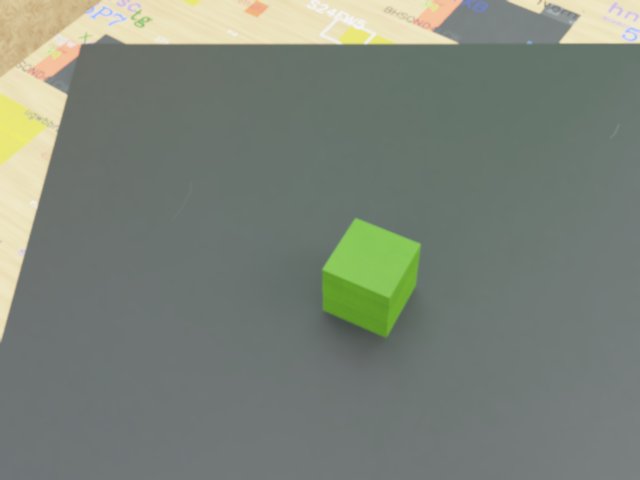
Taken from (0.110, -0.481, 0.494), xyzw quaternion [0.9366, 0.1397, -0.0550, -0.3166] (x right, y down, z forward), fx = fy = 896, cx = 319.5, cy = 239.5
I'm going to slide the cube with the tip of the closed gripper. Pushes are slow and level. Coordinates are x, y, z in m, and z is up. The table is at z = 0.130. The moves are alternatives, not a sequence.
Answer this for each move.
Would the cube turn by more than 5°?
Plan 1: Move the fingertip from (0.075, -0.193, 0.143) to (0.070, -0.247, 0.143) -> Yes.
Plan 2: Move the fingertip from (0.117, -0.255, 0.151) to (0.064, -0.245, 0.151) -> No.
